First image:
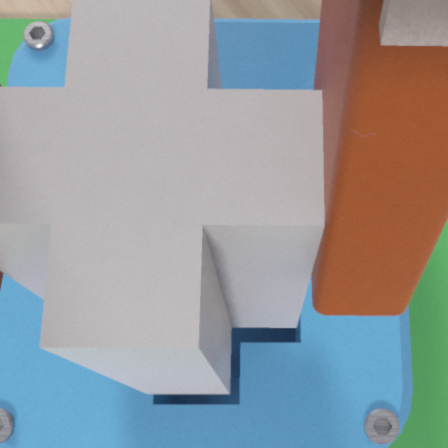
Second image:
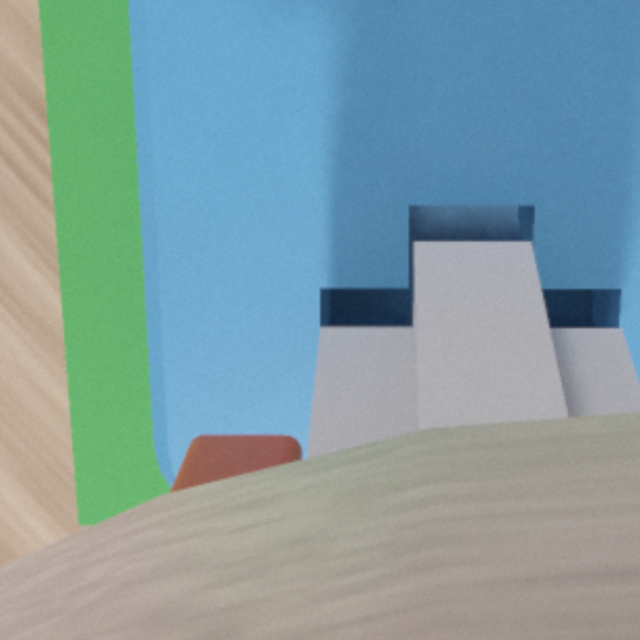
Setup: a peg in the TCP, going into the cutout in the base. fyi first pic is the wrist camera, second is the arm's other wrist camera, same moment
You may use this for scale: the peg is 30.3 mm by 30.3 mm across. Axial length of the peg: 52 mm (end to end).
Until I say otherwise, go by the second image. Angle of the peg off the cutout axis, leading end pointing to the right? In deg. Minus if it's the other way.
0
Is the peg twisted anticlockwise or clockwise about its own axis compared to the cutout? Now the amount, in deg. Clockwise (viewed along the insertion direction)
0 degrees
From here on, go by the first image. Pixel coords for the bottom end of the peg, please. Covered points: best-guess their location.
(192, 287)
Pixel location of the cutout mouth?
(199, 300)
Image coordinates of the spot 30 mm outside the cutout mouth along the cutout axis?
(178, 253)
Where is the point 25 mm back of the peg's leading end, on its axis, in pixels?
(172, 242)
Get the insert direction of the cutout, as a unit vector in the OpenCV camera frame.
[-0.02, 0.29, 0.96]
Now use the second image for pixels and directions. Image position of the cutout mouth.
(468, 344)
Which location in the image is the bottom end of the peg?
(469, 379)
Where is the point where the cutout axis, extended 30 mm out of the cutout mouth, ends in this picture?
(482, 489)
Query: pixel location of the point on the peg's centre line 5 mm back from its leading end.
(471, 402)
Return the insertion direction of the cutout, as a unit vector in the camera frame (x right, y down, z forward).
[0.04, -0.34, 0.94]
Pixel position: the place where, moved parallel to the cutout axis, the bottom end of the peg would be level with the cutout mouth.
(466, 342)
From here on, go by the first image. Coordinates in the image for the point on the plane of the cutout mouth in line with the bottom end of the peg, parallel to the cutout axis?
(197, 299)
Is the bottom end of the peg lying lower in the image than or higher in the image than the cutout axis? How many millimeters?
0 mm
